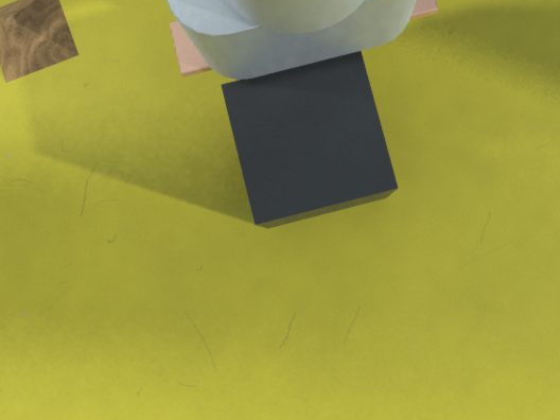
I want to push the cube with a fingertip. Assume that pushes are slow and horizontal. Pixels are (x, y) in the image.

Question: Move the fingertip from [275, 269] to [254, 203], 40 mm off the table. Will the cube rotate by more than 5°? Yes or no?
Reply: Yes
